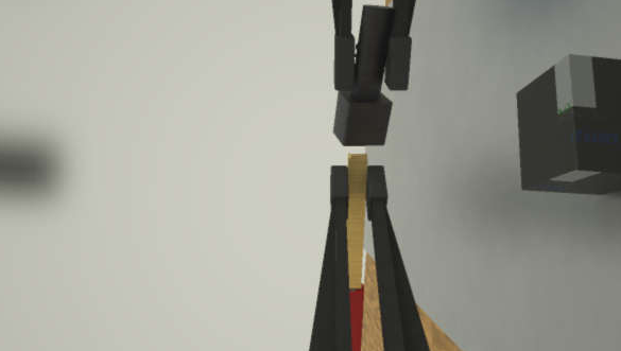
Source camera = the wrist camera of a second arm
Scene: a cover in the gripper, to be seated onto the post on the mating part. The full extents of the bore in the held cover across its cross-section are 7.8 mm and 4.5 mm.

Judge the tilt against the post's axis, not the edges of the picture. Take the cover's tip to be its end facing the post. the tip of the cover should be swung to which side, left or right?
right

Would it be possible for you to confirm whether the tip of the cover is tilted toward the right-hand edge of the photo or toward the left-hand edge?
It is tilted toward the left-hand edge.

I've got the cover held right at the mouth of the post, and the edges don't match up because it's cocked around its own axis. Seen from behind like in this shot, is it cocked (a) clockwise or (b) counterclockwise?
b

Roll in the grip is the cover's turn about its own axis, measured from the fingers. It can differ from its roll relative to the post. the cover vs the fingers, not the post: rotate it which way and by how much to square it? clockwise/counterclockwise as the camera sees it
clockwise, 16°

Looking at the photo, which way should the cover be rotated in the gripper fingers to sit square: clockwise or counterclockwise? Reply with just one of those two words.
clockwise

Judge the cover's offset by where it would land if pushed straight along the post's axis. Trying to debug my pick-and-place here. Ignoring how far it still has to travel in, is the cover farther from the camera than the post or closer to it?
Farther
